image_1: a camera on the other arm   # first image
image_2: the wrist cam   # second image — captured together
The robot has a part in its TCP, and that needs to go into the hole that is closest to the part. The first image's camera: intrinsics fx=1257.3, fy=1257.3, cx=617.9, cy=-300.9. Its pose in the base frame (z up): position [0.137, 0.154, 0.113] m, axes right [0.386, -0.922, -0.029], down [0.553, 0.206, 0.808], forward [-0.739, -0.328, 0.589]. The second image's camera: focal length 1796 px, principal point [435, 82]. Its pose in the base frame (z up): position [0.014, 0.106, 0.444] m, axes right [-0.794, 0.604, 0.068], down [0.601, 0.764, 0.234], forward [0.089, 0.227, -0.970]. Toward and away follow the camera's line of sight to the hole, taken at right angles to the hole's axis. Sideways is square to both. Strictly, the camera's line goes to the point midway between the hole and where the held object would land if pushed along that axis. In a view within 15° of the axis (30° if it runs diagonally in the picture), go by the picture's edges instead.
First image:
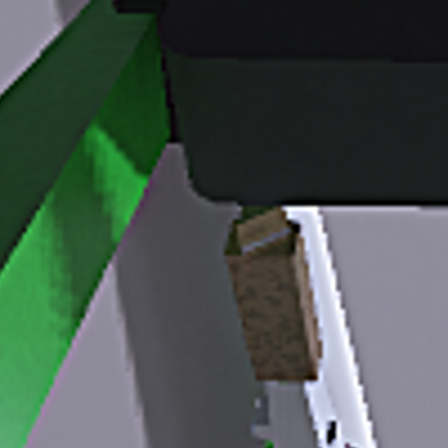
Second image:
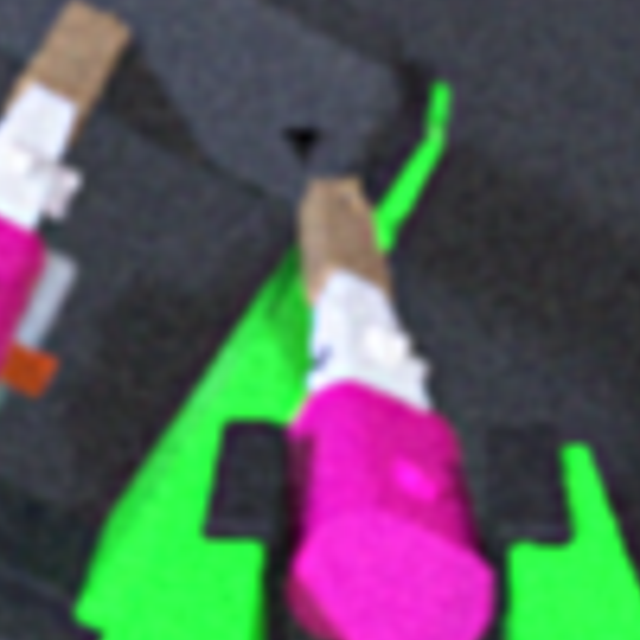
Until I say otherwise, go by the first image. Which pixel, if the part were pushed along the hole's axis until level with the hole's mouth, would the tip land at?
[244, 137]

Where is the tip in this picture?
[256, 204]

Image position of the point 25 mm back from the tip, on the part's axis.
[280, 320]

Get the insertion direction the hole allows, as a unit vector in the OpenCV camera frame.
[0.03, -0.87, -0.48]

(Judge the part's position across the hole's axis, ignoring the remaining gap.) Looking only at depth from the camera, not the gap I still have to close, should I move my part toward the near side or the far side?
Toward the near side.

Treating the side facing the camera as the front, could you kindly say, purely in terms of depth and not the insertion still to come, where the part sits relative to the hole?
Behind it

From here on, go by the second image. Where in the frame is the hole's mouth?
[305, 143]

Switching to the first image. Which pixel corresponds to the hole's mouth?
[289, 138]

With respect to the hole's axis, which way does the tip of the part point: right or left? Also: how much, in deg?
1° left

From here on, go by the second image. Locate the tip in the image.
[334, 193]

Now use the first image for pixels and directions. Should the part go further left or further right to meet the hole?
right

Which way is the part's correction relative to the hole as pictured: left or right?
Right

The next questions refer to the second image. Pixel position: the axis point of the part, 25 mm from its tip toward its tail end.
[344, 263]

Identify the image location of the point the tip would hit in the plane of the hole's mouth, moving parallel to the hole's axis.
[338, 160]

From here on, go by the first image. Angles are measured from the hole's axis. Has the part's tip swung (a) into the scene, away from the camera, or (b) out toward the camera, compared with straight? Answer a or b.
b

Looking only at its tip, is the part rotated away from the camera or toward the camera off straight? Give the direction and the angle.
Toward the camera, 8°

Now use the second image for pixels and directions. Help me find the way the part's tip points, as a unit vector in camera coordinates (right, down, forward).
[-0.10, -0.24, 0.97]

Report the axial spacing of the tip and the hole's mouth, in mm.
10.4

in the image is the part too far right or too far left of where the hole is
too far right

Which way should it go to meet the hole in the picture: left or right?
Left

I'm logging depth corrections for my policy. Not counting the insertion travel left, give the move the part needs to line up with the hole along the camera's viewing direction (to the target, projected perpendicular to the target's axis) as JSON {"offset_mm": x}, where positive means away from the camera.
{"offset_mm": -1.6}

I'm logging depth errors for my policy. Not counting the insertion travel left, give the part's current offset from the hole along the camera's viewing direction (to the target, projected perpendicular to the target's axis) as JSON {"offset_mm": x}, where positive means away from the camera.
{"offset_mm": 1.6}
